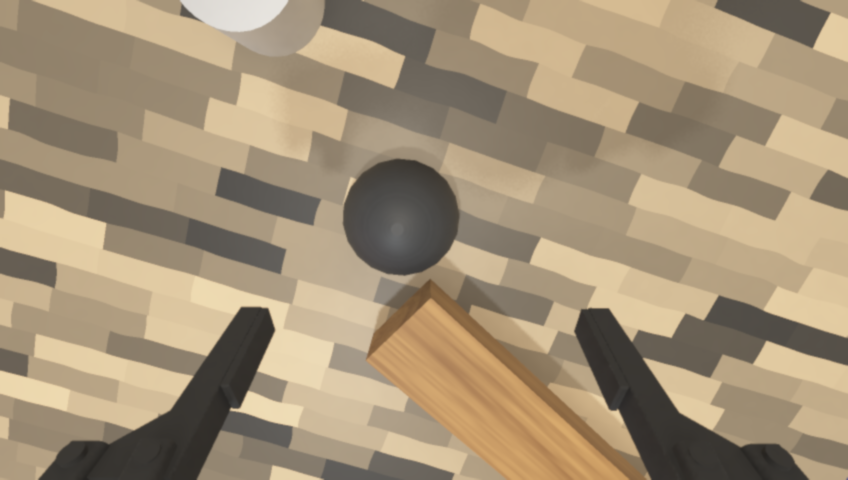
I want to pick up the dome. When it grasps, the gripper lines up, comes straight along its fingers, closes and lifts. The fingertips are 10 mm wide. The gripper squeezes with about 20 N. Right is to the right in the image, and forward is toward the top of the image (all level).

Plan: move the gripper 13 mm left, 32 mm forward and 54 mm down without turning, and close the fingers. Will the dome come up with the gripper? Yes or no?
No

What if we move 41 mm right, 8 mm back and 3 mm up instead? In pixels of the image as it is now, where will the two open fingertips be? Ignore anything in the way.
(405, 346) and (713, 347)

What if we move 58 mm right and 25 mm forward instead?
(462, 240) and (783, 241)

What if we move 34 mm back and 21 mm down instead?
(303, 374) and (545, 375)

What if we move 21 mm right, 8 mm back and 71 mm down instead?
(373, 270) and (560, 271)

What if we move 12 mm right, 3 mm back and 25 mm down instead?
(333, 296) and (582, 297)

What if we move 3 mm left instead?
(263, 318) and (567, 319)

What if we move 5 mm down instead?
(279, 310) and (570, 311)

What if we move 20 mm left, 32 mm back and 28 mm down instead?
(260, 360) and (491, 361)
